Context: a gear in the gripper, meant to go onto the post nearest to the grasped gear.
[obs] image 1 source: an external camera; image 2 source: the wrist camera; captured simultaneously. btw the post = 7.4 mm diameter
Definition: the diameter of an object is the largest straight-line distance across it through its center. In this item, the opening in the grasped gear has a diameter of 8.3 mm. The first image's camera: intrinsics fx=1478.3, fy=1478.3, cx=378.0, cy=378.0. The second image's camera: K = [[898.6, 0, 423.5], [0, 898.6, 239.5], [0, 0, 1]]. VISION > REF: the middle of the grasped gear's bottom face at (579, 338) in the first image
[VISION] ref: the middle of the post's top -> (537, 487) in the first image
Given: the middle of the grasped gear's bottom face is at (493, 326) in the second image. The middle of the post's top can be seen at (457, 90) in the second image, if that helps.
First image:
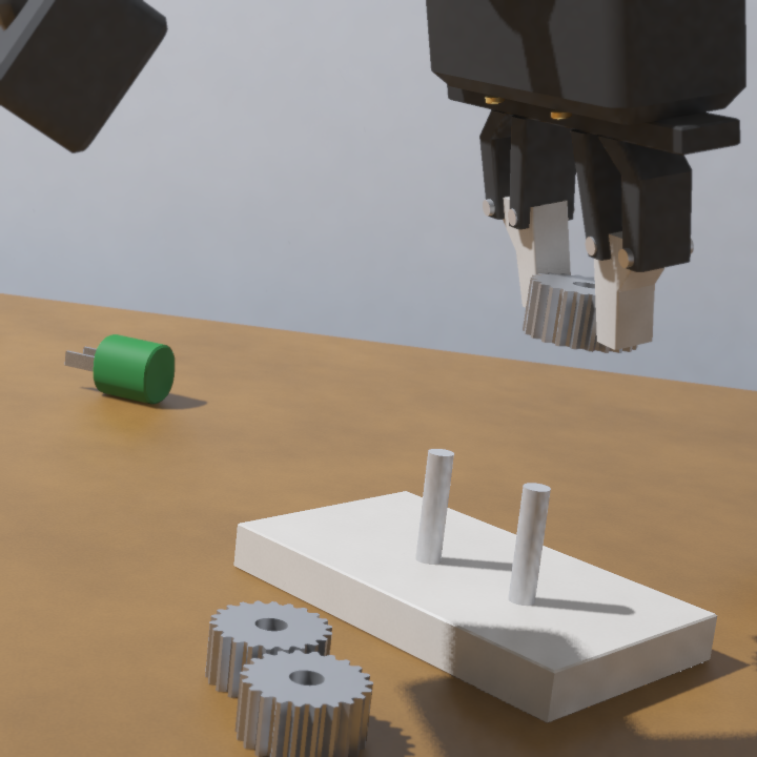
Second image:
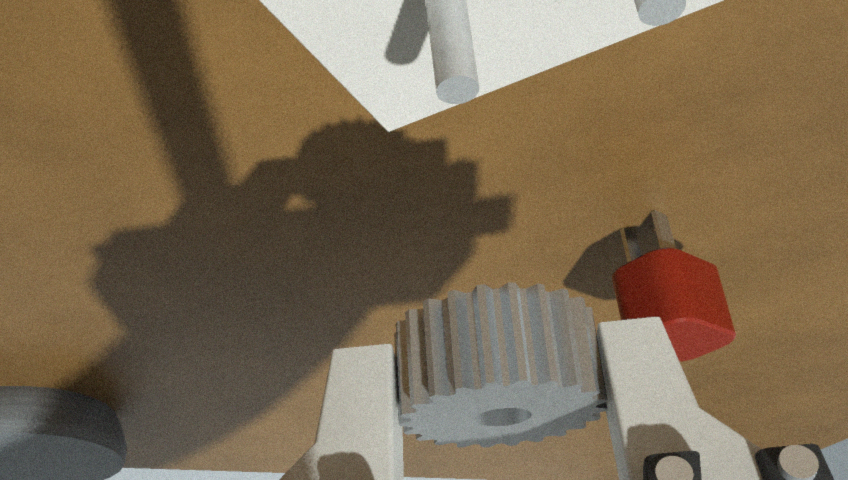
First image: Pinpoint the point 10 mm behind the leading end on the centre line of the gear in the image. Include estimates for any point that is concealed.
(585, 301)
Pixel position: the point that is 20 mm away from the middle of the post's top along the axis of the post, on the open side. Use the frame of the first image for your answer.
(546, 414)
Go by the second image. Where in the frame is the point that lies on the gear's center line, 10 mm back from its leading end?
(499, 389)
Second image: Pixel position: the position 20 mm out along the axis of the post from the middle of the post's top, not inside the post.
(471, 189)
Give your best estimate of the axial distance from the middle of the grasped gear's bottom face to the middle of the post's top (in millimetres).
40.7
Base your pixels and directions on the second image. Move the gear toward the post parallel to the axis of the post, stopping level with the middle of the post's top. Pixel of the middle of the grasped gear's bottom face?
(464, 115)
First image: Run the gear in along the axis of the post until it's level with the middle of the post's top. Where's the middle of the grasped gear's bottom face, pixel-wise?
(559, 486)
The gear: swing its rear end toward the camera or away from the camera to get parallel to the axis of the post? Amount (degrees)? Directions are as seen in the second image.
1 deg toward
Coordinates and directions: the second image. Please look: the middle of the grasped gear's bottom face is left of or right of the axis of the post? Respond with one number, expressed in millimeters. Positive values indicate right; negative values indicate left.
0.5
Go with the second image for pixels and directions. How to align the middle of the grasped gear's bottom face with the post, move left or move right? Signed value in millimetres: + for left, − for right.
0.5
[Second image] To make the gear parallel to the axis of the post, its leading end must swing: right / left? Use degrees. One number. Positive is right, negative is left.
-2
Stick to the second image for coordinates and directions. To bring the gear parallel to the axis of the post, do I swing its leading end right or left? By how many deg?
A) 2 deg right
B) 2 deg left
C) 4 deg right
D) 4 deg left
B
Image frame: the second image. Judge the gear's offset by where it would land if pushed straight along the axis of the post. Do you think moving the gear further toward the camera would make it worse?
No
